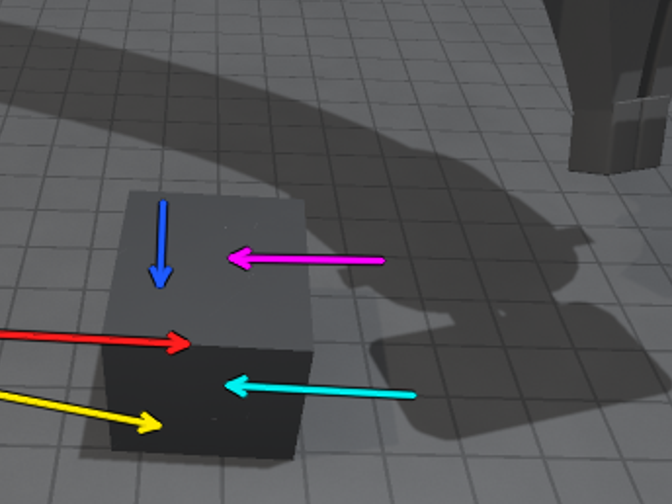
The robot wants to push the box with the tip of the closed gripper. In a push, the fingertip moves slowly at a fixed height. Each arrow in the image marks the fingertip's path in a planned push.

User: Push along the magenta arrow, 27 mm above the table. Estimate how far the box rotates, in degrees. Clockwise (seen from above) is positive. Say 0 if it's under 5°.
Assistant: -34
